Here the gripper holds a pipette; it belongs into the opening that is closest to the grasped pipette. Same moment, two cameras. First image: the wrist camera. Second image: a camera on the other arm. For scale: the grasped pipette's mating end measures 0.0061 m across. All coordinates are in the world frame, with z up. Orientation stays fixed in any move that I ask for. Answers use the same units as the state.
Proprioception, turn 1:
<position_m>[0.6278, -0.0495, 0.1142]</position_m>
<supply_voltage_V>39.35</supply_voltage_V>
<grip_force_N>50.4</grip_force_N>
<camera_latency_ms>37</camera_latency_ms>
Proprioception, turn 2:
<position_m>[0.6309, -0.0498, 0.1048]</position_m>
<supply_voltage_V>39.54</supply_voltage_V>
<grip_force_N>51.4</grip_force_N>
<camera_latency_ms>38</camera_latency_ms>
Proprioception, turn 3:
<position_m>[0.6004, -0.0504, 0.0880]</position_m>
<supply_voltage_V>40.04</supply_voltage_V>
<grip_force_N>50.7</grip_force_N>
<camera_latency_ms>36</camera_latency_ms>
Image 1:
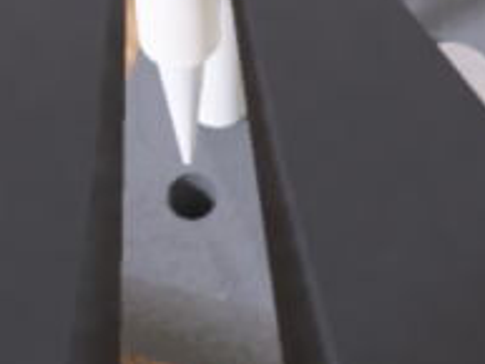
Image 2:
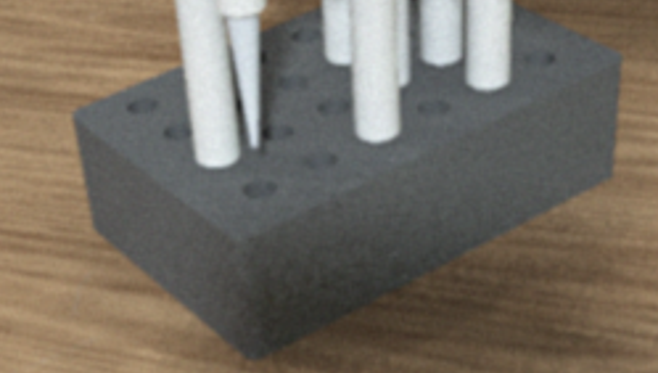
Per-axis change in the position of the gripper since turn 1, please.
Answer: [-0.0274, -0.0009, -0.0262]
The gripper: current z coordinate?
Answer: 0.0880
